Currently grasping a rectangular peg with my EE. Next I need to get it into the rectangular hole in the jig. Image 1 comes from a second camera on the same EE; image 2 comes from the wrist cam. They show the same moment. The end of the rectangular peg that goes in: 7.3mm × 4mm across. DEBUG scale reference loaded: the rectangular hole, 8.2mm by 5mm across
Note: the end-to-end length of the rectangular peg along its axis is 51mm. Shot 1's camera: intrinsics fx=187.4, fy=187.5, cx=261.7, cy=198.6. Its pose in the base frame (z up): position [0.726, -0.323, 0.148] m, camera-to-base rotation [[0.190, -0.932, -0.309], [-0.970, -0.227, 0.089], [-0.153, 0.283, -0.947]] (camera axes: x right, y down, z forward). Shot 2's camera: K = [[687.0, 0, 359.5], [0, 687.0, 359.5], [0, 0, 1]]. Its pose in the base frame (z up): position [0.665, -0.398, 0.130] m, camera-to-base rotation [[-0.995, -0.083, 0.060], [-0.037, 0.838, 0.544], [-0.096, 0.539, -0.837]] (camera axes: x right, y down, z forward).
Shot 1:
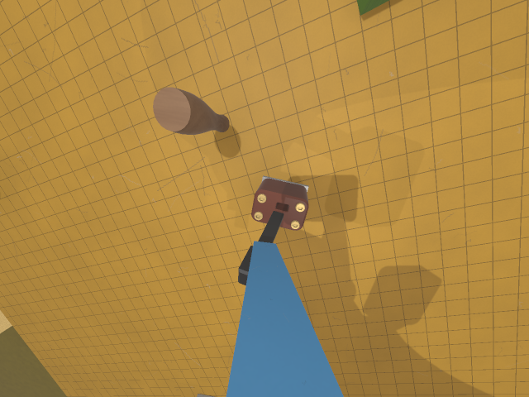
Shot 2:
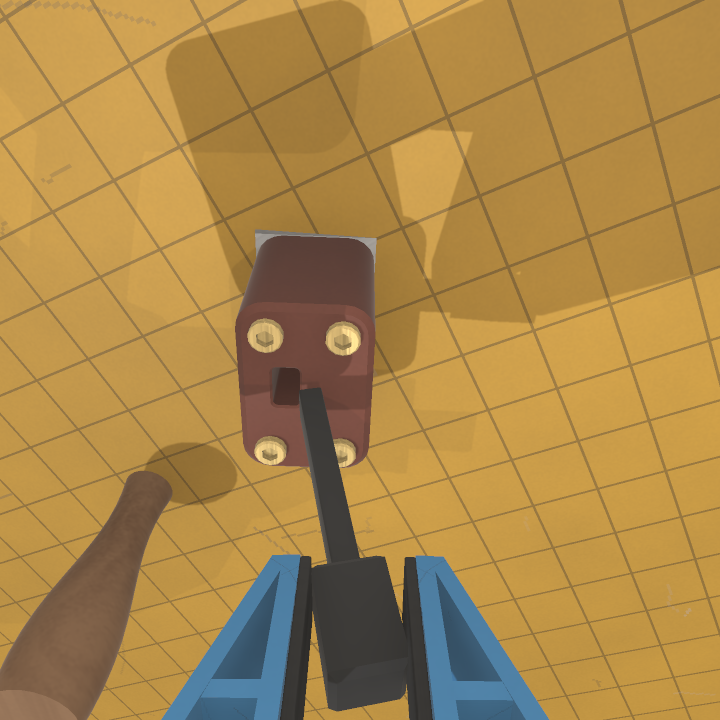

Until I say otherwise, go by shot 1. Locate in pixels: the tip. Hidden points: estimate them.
[278, 214]
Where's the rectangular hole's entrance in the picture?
[282, 207]
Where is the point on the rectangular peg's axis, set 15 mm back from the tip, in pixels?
[271, 229]
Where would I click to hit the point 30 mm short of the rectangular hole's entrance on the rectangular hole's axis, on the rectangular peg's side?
[278, 230]
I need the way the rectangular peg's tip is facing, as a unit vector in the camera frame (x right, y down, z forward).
[0.33, -0.51, 0.79]
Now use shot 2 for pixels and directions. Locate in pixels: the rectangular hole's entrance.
[285, 388]
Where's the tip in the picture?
[310, 403]
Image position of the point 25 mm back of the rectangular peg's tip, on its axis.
[334, 518]
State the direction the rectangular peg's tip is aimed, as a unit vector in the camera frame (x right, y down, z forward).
[-0.20, -0.65, 0.74]
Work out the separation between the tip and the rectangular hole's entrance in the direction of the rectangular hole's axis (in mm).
2 mm
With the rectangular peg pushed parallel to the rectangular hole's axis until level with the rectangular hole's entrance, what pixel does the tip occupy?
[311, 395]
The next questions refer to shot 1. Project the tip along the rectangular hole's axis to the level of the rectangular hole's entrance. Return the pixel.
[278, 212]
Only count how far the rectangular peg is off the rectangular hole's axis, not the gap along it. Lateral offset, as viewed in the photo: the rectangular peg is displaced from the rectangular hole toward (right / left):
Left
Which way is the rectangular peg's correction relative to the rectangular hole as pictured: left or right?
Right
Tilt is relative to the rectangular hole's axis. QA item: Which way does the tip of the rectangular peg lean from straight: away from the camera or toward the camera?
The tip leans 11.9° toward the camera.
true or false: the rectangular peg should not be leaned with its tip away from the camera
false
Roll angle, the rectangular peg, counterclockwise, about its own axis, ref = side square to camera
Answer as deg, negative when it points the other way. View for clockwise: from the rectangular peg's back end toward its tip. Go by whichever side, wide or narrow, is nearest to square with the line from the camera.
11.0
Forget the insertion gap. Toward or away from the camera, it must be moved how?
Toward the camera
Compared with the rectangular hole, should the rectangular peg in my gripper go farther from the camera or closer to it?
It should go closer to the camera.
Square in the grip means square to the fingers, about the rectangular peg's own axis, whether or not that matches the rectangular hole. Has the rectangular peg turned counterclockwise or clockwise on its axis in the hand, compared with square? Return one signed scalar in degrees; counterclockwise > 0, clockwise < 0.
-0.8
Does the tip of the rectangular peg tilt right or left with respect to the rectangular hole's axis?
right
